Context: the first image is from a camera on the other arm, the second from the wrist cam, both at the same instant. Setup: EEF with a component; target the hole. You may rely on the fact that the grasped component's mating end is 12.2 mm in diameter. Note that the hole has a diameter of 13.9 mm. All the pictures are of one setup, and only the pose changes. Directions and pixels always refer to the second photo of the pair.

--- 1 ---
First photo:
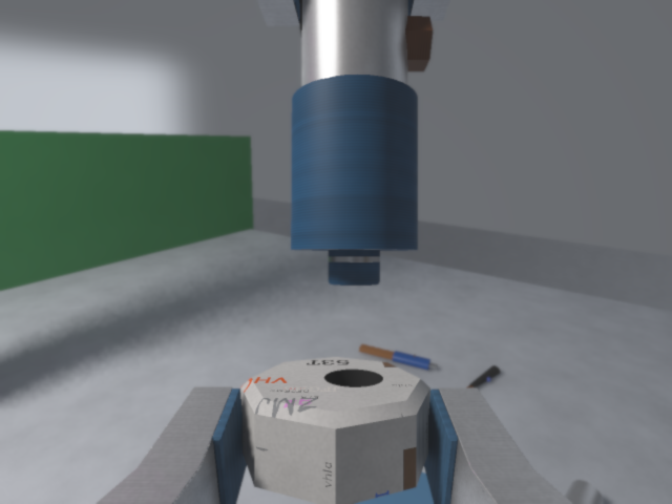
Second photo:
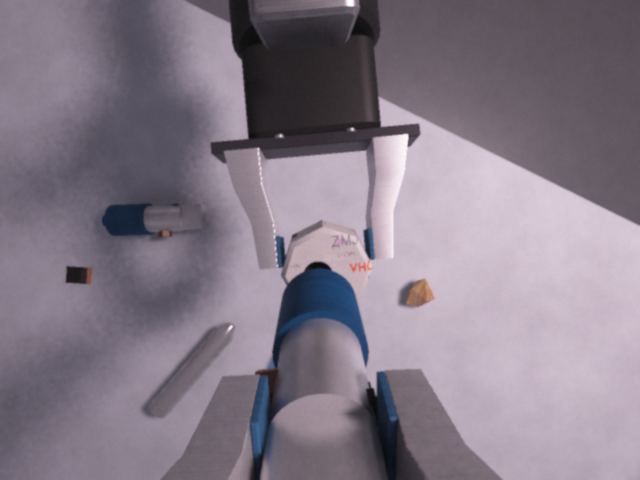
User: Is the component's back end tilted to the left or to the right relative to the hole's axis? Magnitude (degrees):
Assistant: 0°
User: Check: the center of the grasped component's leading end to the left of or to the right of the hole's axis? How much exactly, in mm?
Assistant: 0.0 mm
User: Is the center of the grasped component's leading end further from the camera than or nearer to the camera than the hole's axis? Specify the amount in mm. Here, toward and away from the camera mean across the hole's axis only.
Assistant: 0.0 mm
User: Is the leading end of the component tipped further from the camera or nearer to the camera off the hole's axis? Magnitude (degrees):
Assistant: 0°
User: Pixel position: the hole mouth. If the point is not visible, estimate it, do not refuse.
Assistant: (318, 275)
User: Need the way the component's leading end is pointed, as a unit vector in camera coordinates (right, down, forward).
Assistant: [-0.02, -0.29, 0.96]

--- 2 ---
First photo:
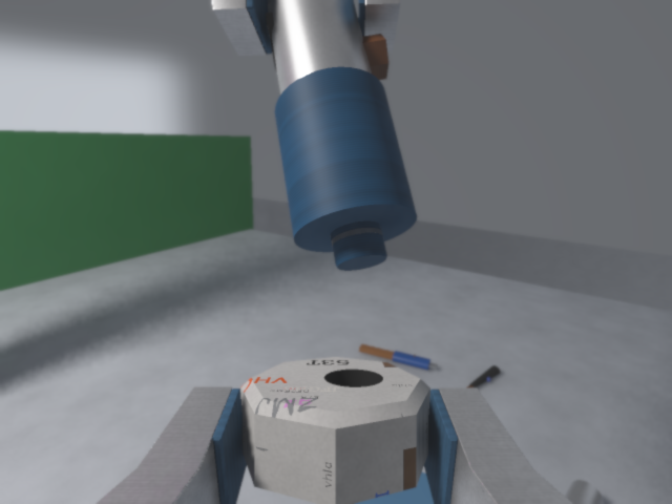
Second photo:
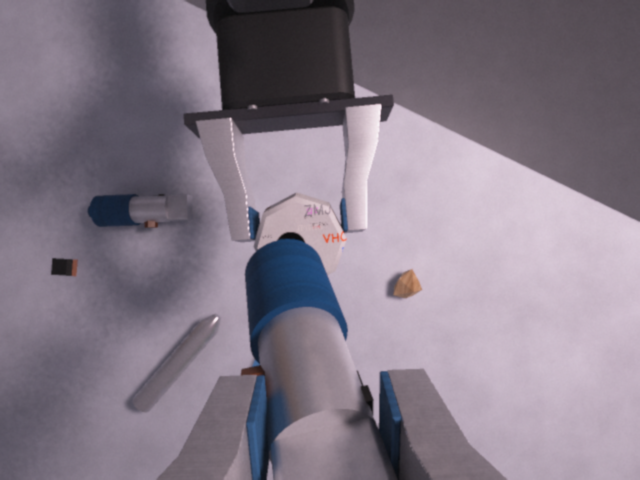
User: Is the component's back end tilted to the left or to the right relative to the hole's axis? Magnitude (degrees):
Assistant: 15° right
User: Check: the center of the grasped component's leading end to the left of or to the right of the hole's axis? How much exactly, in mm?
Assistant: 2.2 mm left
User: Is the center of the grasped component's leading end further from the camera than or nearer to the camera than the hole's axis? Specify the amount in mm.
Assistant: 0.8 mm nearer
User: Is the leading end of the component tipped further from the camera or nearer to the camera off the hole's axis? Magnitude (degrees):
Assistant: 12° nearer
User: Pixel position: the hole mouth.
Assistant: (290, 246)
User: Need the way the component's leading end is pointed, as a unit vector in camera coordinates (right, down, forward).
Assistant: [-0.21, -0.50, 0.84]

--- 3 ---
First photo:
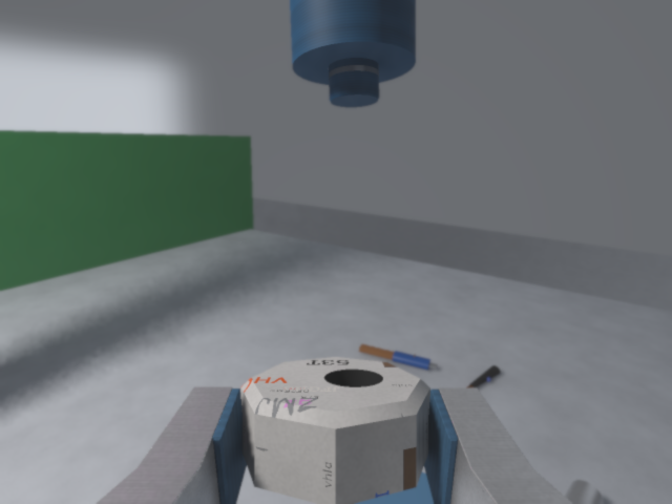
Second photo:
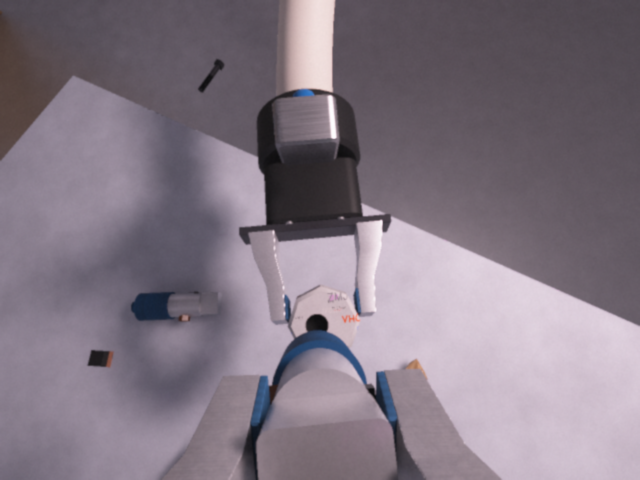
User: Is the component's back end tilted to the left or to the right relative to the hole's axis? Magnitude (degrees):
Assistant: 1° right
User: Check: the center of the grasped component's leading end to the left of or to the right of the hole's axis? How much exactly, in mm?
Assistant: 0.1 mm right
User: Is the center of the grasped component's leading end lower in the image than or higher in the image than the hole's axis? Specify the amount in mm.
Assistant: 2.7 mm lower
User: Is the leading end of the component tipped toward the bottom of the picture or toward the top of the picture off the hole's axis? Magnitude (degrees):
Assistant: 7° down
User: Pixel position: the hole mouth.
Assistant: (317, 325)
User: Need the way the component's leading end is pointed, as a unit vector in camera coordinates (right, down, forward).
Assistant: [-0.03, 0.15, 0.99]

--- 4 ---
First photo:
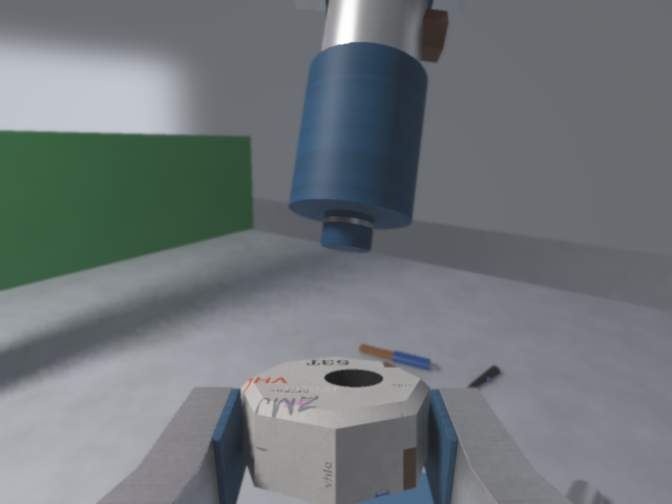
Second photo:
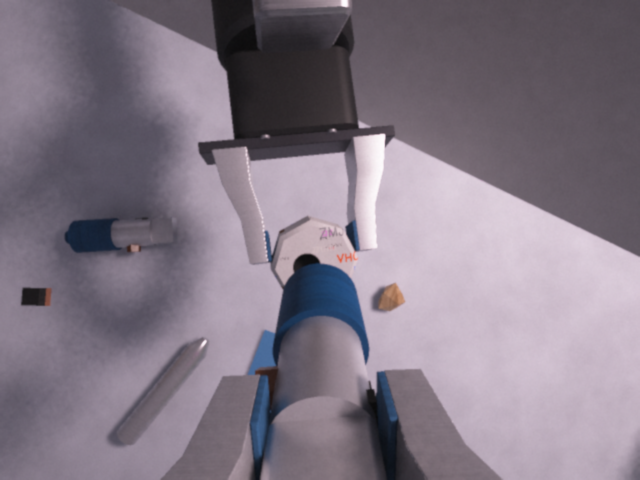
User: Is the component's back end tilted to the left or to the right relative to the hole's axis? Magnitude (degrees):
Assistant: 9° left
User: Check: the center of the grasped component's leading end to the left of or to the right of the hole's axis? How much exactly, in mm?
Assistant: 1.8 mm right
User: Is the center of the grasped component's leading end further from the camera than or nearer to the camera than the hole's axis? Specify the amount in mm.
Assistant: 1.3 mm further
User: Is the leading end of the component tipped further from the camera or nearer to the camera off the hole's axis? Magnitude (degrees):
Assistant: 4° nearer
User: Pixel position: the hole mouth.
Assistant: (307, 267)
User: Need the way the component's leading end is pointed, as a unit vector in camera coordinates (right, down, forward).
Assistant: [-0.01, -0.32, 0.95]
